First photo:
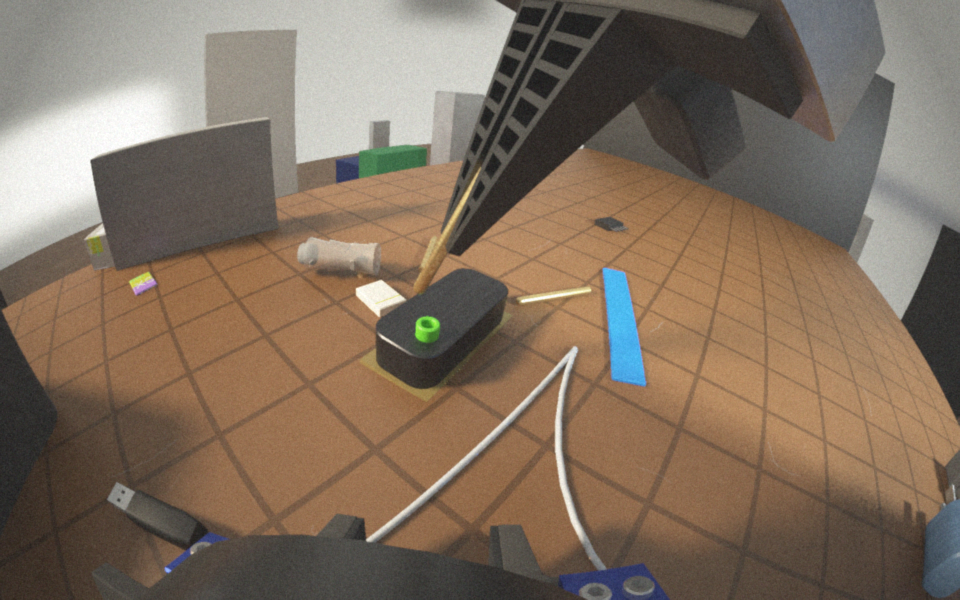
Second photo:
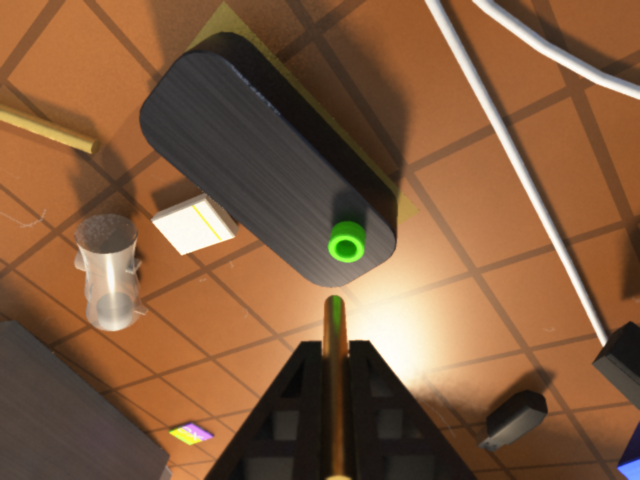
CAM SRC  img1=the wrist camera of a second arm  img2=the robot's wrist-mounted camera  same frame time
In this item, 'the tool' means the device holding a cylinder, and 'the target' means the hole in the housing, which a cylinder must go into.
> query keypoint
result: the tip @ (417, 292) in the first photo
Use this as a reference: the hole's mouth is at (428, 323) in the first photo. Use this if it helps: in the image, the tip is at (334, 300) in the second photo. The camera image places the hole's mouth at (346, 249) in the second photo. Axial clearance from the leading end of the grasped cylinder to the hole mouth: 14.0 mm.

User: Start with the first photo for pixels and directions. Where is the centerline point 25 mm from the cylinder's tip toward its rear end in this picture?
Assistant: (446, 240)
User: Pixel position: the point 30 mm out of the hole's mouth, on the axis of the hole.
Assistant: (435, 256)
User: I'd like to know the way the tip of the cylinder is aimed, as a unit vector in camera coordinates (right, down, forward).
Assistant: [-0.49, 0.70, 0.53]
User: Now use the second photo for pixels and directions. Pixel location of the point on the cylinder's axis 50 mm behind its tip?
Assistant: (338, 471)
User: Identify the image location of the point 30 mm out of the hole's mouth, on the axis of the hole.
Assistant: (330, 338)
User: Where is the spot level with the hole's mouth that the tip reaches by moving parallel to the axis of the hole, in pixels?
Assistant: (341, 263)
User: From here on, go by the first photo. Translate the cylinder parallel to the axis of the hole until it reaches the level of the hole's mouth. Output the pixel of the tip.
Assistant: (415, 321)
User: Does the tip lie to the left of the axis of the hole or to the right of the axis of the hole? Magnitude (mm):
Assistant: Left, 5.3 mm
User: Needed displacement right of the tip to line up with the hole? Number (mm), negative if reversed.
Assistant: 5.3
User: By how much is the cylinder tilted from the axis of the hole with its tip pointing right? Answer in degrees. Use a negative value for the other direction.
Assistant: -19
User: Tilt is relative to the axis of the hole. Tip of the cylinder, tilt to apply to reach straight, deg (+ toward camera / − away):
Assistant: 4°
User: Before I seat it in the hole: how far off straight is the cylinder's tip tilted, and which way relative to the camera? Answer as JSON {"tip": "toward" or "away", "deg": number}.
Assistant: {"tip": "away", "deg": 4}
